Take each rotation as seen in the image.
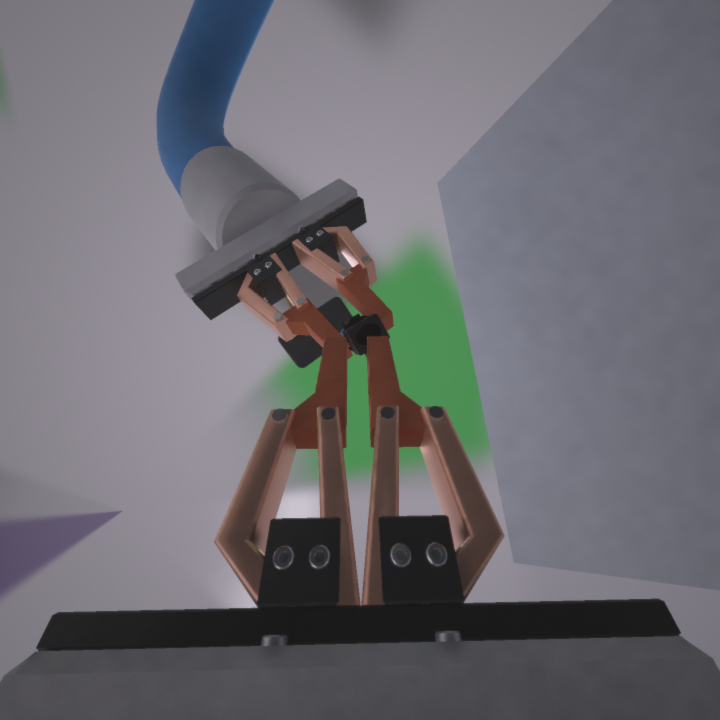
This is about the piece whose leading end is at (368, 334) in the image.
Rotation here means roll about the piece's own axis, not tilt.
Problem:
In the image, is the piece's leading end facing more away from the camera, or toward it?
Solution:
toward
